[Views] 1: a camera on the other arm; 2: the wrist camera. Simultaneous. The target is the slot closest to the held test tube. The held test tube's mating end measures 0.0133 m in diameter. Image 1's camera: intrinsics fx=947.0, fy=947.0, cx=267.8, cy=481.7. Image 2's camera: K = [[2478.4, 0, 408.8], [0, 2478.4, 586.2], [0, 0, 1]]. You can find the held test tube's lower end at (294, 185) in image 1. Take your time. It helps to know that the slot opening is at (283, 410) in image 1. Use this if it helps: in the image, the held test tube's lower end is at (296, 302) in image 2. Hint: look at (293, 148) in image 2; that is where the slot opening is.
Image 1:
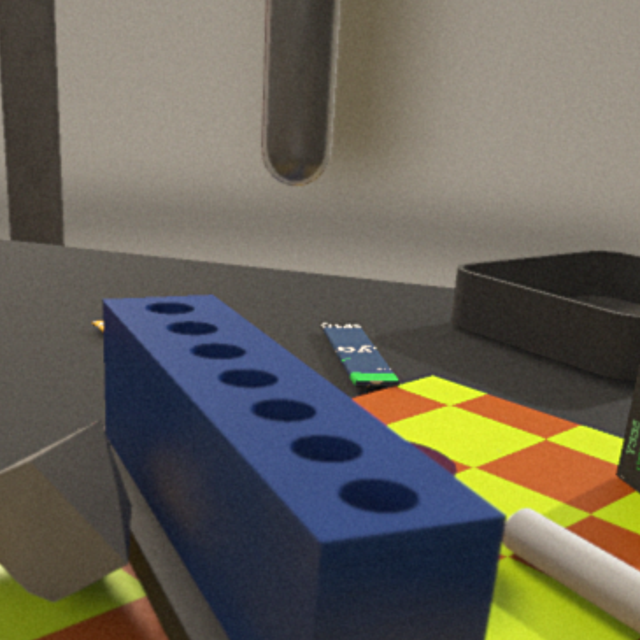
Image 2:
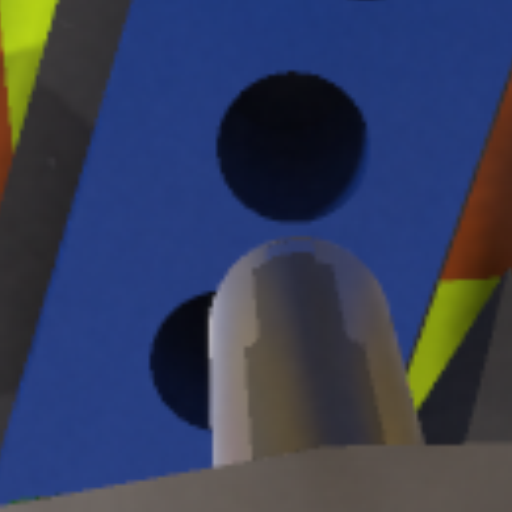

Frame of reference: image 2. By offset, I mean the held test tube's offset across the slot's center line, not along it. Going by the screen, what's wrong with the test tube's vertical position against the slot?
It's low

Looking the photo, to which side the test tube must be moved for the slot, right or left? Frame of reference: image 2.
Right

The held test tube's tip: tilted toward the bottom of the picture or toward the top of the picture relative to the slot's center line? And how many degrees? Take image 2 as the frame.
0°

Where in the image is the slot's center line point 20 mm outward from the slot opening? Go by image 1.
(289, 315)

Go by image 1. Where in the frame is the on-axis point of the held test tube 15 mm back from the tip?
(298, 100)

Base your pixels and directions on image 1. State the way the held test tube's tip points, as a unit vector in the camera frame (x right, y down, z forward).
[-0.03, 0.91, 0.42]

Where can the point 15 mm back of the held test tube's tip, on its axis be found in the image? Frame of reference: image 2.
(305, 364)

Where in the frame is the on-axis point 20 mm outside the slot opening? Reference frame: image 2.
(298, 202)

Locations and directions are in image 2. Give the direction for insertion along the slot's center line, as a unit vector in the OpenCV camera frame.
[-0.06, -0.39, 0.92]

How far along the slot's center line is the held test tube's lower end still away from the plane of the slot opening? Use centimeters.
4.49 cm

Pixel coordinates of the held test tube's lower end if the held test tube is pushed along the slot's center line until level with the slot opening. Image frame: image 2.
(285, 163)

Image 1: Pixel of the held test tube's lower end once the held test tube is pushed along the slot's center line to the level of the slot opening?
(281, 407)
